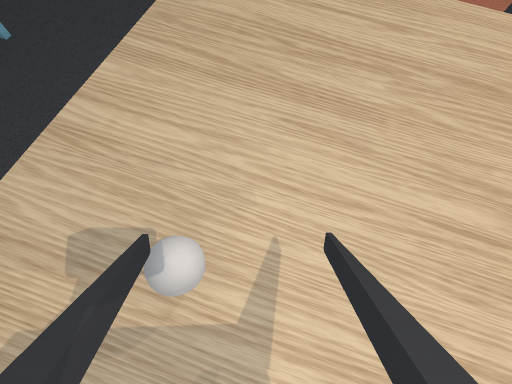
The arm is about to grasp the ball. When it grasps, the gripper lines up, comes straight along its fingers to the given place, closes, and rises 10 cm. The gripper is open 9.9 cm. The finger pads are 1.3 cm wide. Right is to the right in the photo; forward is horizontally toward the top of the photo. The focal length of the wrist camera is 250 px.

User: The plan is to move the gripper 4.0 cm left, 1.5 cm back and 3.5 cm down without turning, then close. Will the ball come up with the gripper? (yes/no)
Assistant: yes

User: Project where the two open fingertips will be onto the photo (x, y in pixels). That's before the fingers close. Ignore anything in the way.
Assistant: (99, 277) and (252, 274)

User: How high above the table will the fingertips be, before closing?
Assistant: 2.2 cm

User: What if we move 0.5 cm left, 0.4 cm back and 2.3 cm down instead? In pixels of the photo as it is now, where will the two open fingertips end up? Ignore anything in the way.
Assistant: (152, 257) and (307, 255)

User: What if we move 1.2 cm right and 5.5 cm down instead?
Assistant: (188, 258) and (317, 256)
